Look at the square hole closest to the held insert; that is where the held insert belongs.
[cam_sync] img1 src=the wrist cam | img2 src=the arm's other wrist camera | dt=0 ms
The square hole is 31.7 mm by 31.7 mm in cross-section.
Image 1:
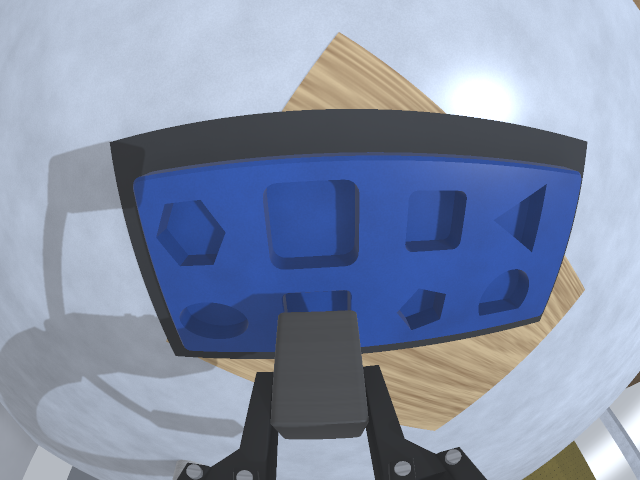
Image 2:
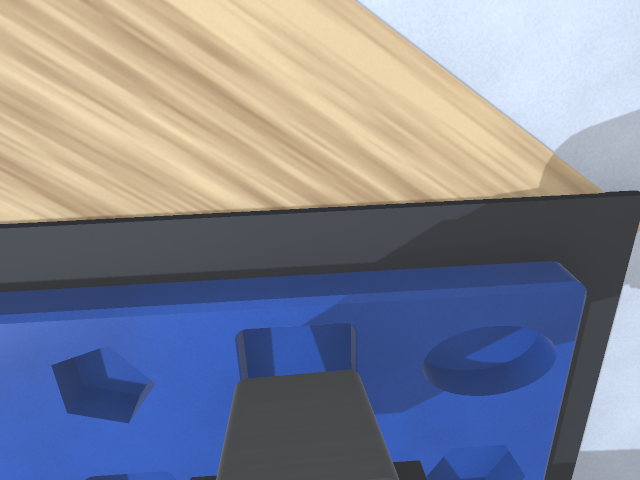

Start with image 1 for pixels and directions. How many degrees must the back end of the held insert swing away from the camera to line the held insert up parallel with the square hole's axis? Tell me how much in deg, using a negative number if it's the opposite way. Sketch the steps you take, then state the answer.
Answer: If it were straight, the held insert would be seen about 42° from end-on
It's seen about 59° from end-on
Its back end leans 59 - 42 = 17° further from the camera, so its leading end points nearer to the camera
=> -17
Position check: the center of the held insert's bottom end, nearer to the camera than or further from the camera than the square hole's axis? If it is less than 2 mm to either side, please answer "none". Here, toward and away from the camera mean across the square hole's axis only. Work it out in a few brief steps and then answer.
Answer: Image 1: leading end at (318, 331), square hole at (318, 319)
Image 2: leading end at (301, 431), square hole at (299, 374)
Let g be the gap along the axis, d the offset away from image 1's camera, and s the offset to the right in image 1
s ≈ -0.1 mm
In image 1 it looks 5.5 mm out along the axis: 0.64 g + 0.77 d = 5.5
In image 2 it looks 14.0 mm out along the axis: 0.65 g - 0.76 d + 0.02 s = 14.0
Solving: g = 15.2 mm, d = -5.5 mm
=> Nearer
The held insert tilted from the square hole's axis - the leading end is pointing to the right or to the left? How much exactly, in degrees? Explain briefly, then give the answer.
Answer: Leading end at (318, 331)
30 mm back along its center line: (320, 396)
If it were straight, that would be at (322, 386)
The difference has a component of 2.8 px to the left
At about 2.74 px/mm, that's 2.8 / 2.74 = 1.0 mm
Its back end leans asin(1.0 / 30) = 2° that way, so its leading end points to the right
=> Right, 2°
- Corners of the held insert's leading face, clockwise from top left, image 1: (278, 312), (355, 309), (351, 346), (288, 348)
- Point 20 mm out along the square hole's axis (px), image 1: (319, 348)
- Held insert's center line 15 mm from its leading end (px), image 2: (304, 467)
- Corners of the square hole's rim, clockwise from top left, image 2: (235, 330), (355, 323), (355, 413), (247, 421)
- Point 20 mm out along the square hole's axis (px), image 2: (300, 430)
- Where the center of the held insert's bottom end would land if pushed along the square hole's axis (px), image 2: (300, 389)
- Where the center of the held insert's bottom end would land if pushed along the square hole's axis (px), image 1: (317, 310)
